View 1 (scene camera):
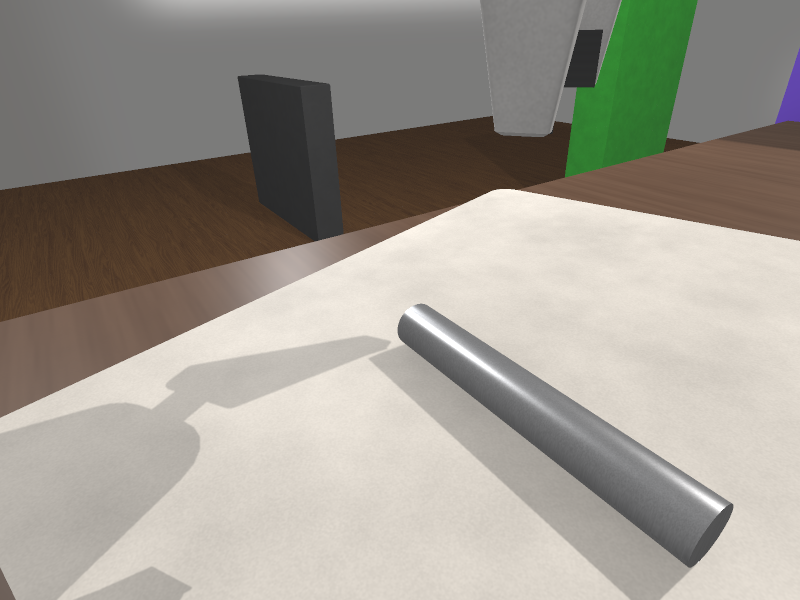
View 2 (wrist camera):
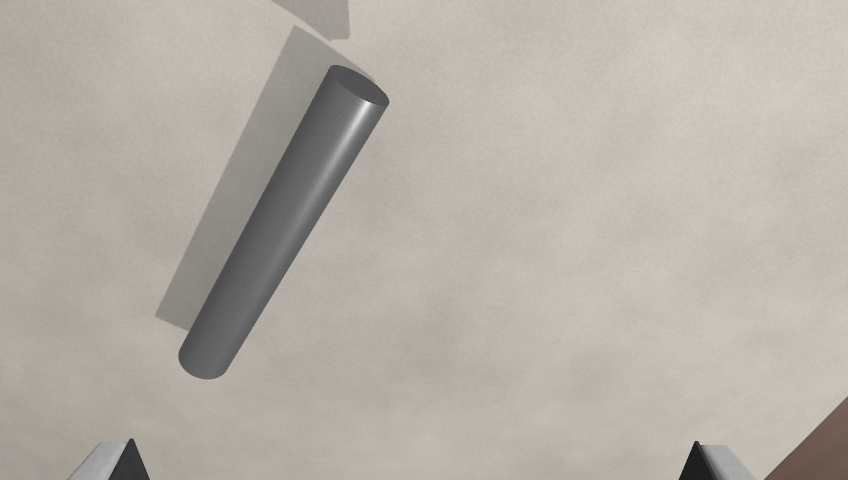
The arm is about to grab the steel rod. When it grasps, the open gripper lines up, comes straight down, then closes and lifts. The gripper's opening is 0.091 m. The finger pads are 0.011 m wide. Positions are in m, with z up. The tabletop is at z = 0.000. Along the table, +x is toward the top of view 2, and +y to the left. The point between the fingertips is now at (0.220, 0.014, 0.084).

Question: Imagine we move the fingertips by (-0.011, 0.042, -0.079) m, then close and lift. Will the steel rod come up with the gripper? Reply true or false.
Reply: true
